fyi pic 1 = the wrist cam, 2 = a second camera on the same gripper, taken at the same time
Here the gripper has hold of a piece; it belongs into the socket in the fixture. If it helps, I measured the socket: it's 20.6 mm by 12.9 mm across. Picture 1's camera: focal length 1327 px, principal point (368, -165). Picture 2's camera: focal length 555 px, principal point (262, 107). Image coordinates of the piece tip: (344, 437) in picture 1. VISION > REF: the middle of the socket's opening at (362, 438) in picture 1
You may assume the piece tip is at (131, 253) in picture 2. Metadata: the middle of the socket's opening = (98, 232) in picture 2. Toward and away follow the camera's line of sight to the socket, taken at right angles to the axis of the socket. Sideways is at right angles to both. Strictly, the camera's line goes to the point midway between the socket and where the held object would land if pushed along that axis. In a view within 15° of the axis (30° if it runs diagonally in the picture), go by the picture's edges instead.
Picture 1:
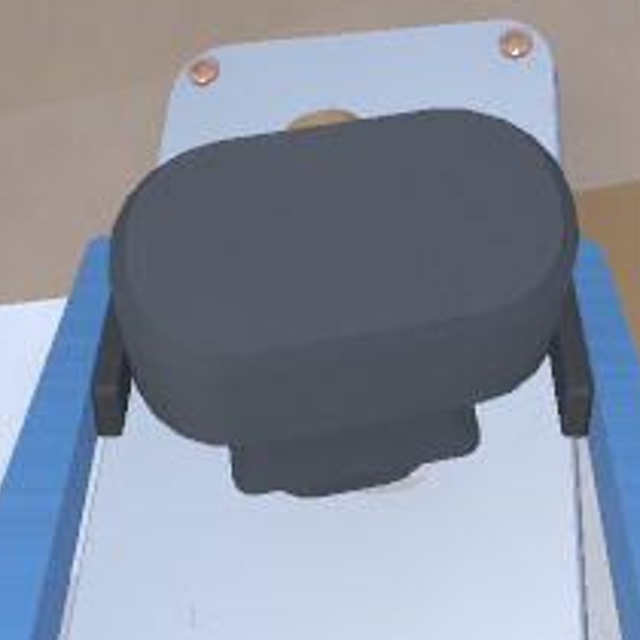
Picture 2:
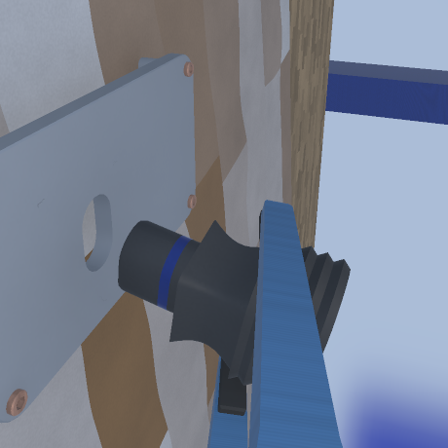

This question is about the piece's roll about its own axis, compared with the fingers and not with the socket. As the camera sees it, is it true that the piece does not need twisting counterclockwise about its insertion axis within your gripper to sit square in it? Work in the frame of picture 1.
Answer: Yes
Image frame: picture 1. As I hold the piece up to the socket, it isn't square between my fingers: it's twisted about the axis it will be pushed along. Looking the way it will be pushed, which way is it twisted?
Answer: Counterclockwise
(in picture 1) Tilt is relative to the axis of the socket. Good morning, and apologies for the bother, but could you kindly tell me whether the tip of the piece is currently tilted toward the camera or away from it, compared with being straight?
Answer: Away
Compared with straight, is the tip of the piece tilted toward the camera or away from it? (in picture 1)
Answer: The tip is tilted 8° away from the camera.
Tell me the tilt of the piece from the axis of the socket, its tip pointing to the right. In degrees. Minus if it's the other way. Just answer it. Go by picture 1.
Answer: -11
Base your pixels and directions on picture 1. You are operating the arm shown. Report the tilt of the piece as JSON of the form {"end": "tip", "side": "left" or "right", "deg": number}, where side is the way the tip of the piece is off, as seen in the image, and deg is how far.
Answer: {"end": "tip", "side": "left", "deg": 11}
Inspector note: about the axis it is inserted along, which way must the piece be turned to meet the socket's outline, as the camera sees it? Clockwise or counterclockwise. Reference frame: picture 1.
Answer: clockwise
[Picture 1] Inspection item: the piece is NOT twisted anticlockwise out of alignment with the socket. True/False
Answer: False
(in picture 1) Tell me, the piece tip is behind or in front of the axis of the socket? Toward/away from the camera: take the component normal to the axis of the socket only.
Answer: in front
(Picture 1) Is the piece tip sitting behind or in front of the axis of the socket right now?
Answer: in front
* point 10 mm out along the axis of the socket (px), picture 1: (342, 405)
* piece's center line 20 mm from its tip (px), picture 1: (344, 363)
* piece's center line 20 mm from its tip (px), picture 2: (206, 286)
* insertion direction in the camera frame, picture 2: [-0.96, -0.11, 0.26]
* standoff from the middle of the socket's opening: 12 mm
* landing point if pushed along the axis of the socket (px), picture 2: (88, 245)
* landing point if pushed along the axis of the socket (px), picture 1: (367, 475)
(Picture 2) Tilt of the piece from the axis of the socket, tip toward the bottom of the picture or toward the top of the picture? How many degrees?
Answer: up, 11°
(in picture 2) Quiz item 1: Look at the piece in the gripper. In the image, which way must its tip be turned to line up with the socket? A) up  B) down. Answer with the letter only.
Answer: B
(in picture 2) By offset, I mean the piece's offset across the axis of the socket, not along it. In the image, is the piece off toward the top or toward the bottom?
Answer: Bottom
